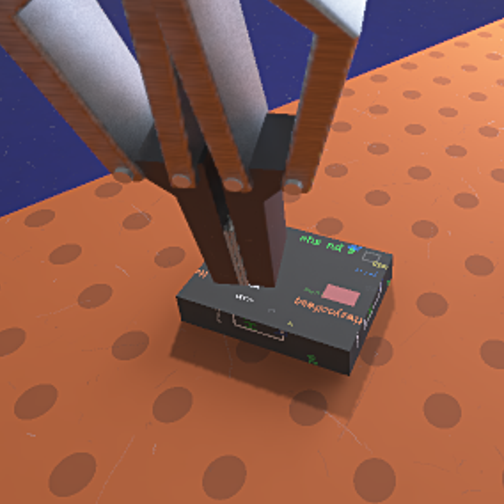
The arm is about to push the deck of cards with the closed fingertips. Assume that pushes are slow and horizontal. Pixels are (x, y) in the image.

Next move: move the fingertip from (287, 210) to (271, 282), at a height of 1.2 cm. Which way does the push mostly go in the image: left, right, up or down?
down

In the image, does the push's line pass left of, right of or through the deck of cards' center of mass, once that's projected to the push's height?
Left of it

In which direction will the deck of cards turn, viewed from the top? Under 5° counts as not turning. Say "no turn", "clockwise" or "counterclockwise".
counterclockwise
